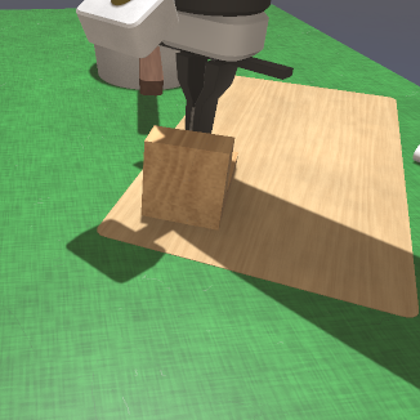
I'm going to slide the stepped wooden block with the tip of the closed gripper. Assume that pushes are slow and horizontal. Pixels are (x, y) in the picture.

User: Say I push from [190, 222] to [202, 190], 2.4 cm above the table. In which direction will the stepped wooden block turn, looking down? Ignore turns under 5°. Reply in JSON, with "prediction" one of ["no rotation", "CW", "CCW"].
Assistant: {"prediction": "CCW"}
